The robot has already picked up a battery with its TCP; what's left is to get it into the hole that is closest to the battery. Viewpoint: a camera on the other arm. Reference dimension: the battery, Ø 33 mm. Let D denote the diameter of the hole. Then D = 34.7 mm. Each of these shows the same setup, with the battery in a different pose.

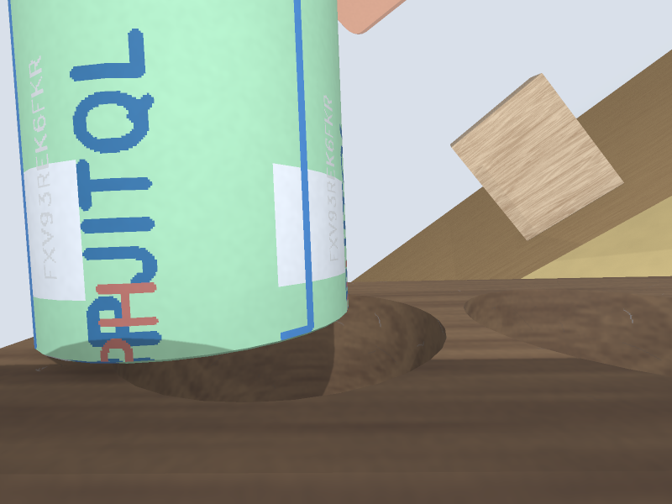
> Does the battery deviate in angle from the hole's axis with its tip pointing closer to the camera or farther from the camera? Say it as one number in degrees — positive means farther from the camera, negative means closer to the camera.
-2.0
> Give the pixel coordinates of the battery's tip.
(215, 314)
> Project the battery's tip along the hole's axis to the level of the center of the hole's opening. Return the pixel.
(216, 319)

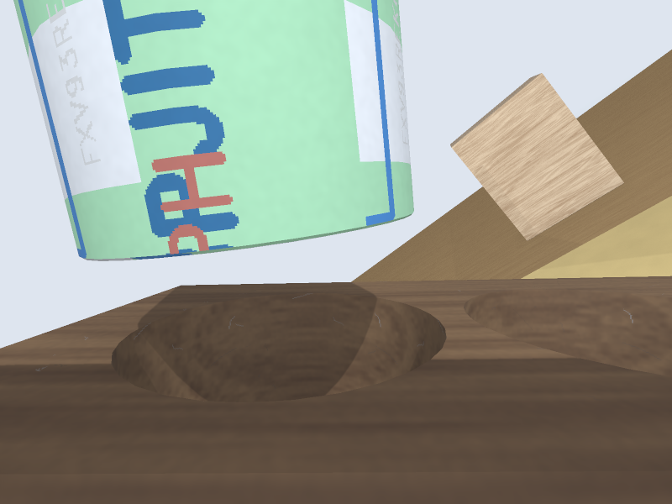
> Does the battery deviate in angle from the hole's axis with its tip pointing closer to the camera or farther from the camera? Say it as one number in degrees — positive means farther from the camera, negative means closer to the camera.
+4.5
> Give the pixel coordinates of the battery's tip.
(264, 230)
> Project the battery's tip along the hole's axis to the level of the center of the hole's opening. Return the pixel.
(267, 325)

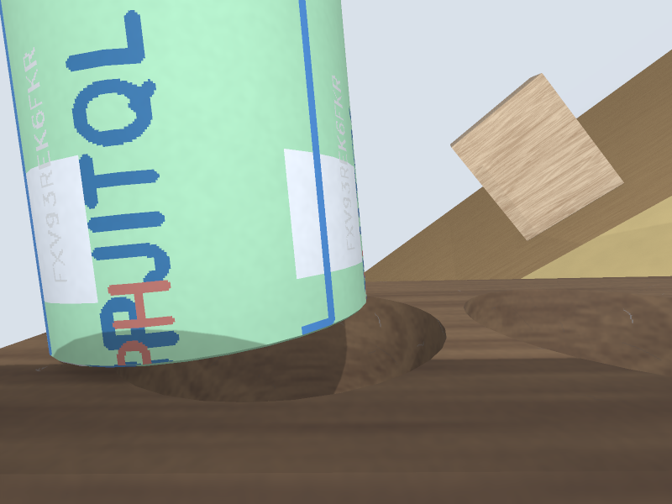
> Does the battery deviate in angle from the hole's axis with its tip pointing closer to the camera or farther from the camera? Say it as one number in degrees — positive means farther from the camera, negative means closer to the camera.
-1.8
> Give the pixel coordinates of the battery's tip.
(230, 311)
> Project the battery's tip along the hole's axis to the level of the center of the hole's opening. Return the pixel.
(231, 321)

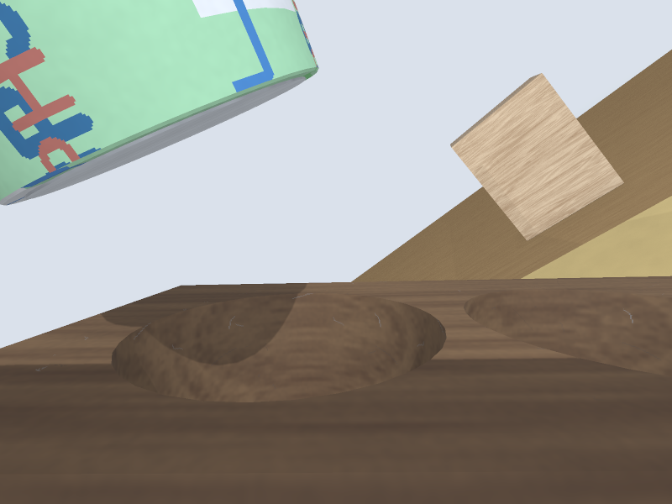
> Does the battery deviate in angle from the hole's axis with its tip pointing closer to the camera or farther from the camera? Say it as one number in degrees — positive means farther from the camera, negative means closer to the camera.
+16.1
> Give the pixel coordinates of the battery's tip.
(181, 135)
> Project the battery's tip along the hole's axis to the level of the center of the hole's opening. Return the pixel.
(192, 327)

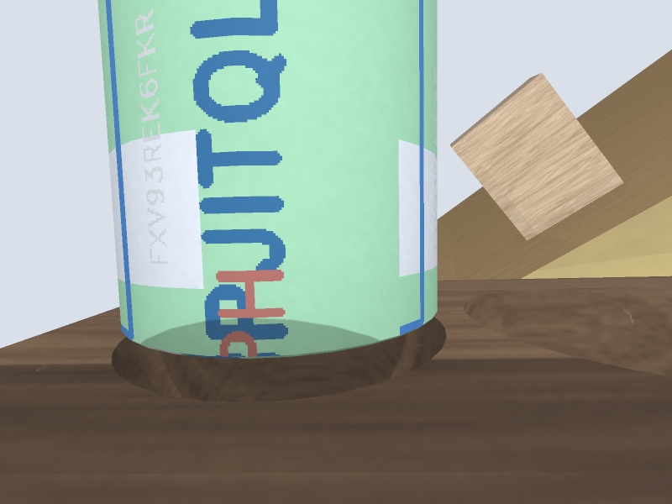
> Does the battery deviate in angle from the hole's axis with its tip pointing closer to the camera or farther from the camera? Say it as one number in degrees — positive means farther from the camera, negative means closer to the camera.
0.0
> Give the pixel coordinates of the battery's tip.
(290, 304)
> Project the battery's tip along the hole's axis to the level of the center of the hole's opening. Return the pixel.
(290, 322)

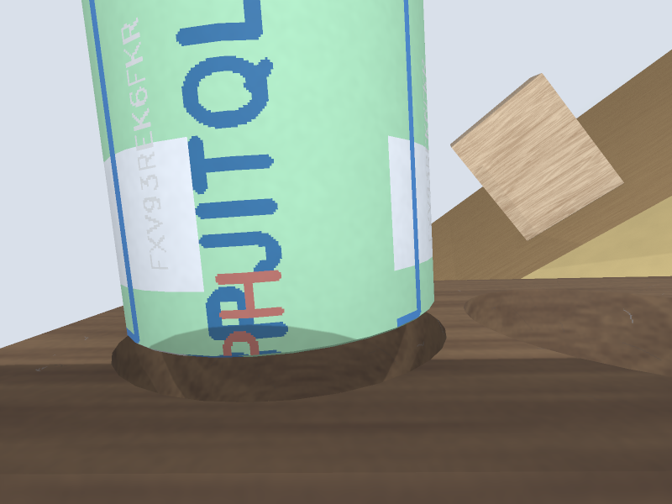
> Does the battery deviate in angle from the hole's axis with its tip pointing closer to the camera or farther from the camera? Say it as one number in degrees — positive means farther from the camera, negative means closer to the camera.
+1.3
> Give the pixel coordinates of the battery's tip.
(290, 300)
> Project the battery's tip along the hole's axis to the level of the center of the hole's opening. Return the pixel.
(291, 321)

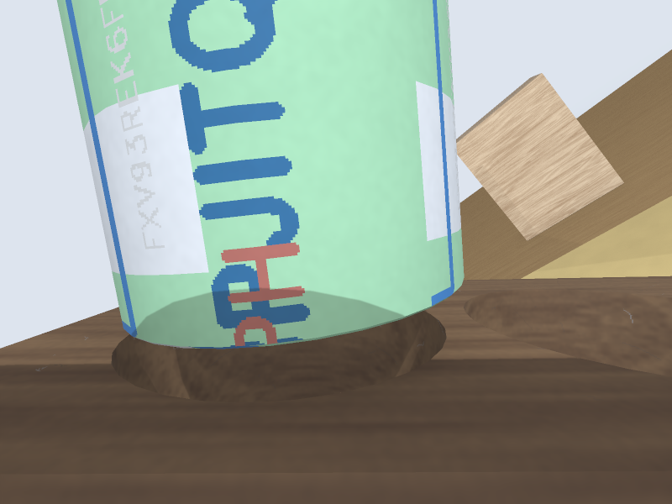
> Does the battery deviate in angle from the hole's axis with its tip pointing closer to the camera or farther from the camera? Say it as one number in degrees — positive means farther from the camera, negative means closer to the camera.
+2.7
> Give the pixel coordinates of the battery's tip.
(302, 284)
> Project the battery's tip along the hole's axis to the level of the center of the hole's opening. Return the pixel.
(303, 328)

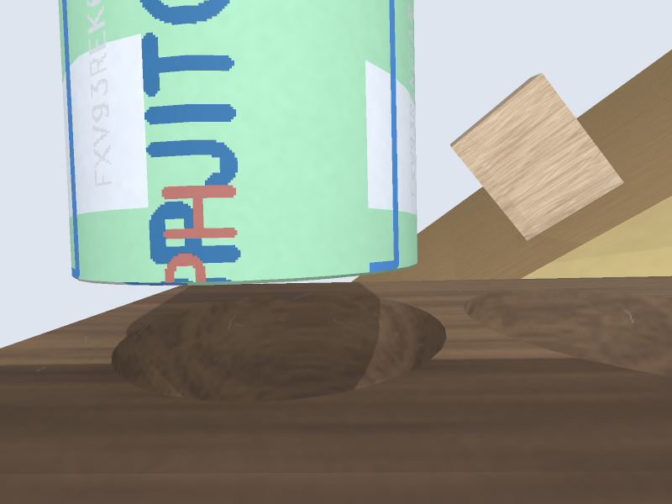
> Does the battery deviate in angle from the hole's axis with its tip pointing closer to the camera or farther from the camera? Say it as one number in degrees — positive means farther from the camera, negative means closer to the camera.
-2.3
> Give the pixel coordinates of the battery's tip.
(264, 267)
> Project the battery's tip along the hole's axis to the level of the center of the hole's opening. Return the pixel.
(266, 327)
